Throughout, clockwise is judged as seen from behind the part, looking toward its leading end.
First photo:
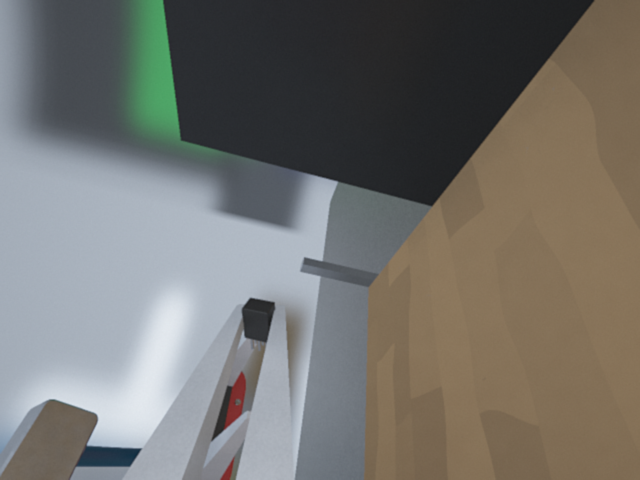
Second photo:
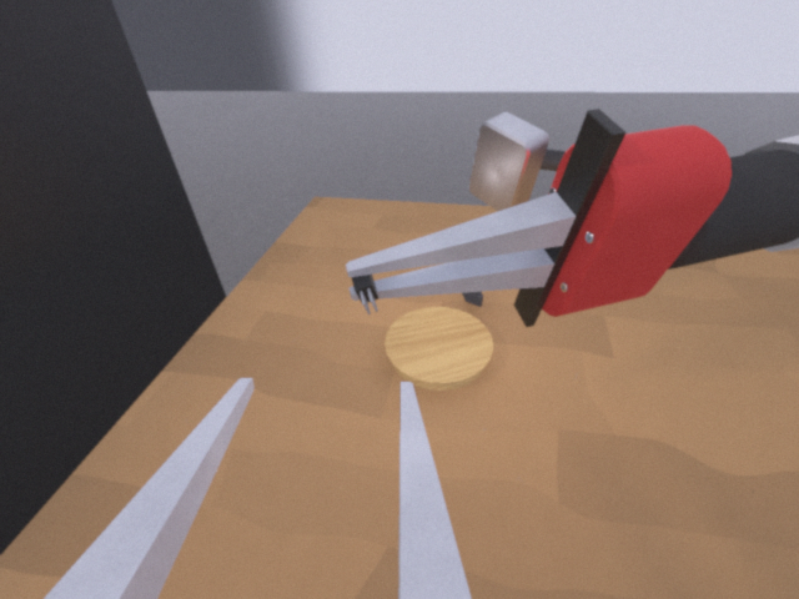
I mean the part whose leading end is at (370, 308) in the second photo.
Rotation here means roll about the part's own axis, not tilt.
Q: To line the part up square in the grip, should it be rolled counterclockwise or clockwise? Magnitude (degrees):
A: 14.5° counterclockwise
